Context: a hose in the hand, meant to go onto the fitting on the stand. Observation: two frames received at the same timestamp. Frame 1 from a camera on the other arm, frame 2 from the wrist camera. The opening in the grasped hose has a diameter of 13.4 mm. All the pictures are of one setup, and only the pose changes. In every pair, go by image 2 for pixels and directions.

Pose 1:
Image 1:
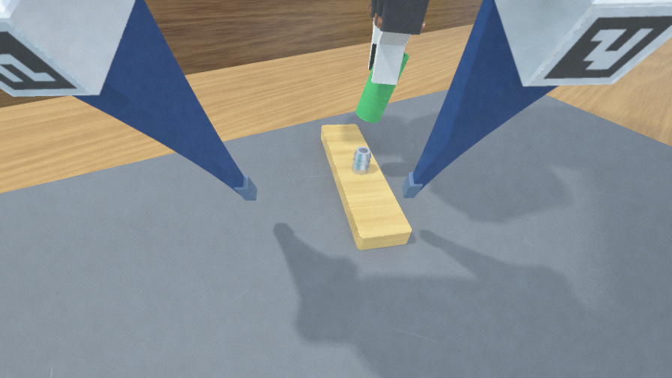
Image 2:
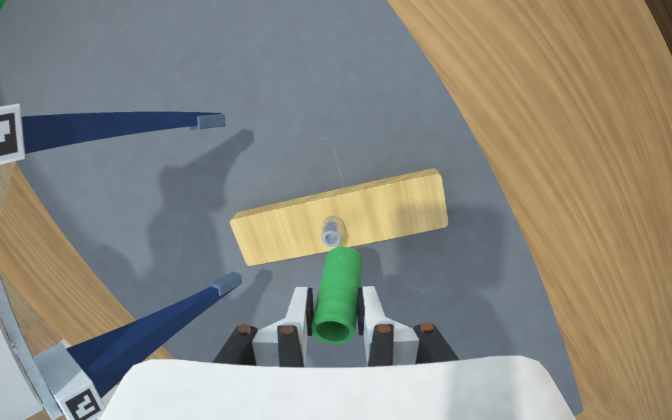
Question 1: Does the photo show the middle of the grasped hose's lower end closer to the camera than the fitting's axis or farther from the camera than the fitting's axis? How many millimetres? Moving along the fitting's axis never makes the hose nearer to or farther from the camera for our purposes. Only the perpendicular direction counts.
Closer, 1.5 mm

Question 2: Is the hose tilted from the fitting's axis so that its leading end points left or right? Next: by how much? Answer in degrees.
Right, 2°

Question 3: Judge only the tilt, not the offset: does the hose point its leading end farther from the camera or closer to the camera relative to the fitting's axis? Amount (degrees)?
Closer, 12°

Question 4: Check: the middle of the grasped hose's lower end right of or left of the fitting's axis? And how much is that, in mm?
Right, 8.2 mm
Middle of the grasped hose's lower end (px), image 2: (344, 260)
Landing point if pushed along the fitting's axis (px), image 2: (346, 238)
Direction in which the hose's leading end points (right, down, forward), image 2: [0.12, -0.56, 0.82]

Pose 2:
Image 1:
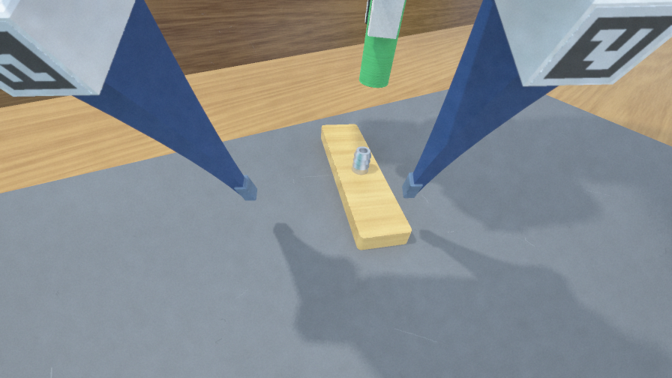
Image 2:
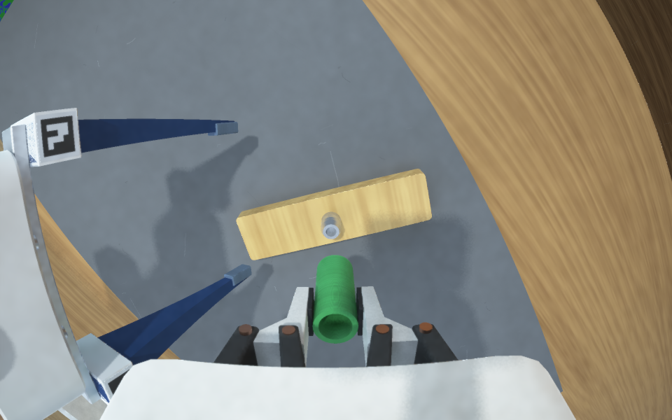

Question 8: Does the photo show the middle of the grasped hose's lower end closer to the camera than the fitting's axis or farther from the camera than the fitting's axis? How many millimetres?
Closer, 1.4 mm

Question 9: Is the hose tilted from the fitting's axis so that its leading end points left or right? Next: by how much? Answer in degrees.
0°

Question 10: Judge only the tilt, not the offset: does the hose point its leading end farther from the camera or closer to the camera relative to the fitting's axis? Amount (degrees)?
0°

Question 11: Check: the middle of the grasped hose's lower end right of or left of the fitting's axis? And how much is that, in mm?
Right, 2.1 mm
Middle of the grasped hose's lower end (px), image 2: (334, 270)
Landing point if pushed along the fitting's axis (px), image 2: (334, 229)
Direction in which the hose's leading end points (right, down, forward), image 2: [-0.01, -0.37, 0.93]

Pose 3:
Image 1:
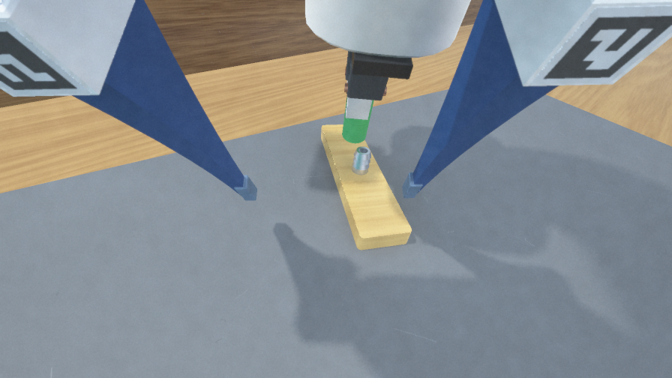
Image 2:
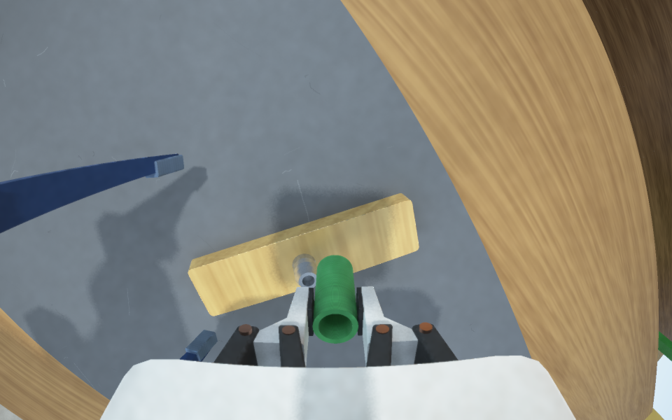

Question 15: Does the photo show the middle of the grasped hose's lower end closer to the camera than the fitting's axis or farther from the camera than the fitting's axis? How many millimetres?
Closer, 3.7 mm

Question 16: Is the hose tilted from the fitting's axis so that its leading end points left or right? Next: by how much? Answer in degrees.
Right, 11°

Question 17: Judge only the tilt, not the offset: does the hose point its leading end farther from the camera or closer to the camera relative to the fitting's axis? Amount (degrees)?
Farther, 3°

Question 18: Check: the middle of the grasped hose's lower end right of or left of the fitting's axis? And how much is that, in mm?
Right, 14.2 mm
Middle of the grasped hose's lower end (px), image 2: (334, 270)
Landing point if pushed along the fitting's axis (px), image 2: (333, 266)
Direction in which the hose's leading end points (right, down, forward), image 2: [-0.01, -0.37, 0.93]
